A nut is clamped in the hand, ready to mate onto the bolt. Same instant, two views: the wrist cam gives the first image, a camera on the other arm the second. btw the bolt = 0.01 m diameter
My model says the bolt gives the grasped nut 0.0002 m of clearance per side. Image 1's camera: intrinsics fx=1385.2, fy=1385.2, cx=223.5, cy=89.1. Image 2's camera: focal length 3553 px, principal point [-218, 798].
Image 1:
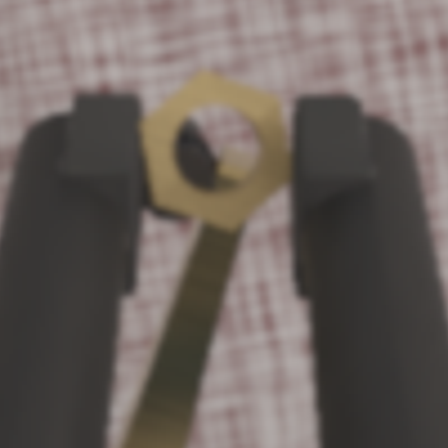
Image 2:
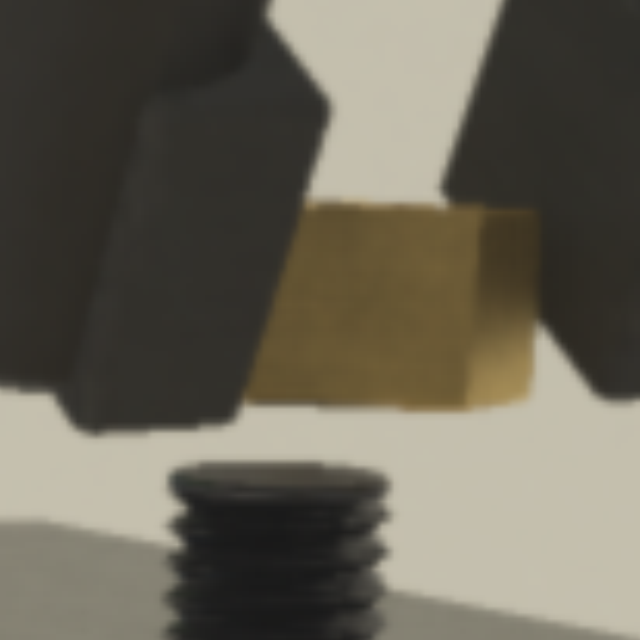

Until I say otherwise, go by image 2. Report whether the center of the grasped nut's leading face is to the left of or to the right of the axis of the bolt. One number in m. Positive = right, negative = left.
0.002
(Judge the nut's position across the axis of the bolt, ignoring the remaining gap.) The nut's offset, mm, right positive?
2 mm
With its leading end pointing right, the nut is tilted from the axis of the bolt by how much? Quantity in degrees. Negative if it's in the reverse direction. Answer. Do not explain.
-1
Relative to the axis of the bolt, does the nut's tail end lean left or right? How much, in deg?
Right, 1 degree
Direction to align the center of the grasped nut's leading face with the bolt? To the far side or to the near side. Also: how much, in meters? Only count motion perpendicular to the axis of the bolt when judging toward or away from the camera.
Near side, 0.006 m
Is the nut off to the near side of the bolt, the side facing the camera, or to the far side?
far
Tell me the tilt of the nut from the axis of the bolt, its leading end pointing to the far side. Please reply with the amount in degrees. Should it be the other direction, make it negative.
-2
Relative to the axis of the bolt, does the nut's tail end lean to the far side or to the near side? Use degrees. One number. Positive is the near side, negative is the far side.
-2
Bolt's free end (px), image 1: [175, 183]
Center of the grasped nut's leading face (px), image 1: [213, 148]
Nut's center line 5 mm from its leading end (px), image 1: [216, 149]
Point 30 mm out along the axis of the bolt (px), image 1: [175, 204]
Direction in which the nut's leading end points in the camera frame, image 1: [-0.07, 0.01, 1.00]
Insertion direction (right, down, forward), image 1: [-0.03, 0.00, 1.00]
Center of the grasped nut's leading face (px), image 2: [324, 395]
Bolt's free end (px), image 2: [280, 473]
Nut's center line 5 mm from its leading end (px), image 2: [332, 282]
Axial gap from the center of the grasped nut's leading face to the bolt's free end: 0.003 m
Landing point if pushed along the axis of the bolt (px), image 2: [321, 458]
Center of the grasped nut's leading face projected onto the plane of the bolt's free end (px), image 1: [212, 147]
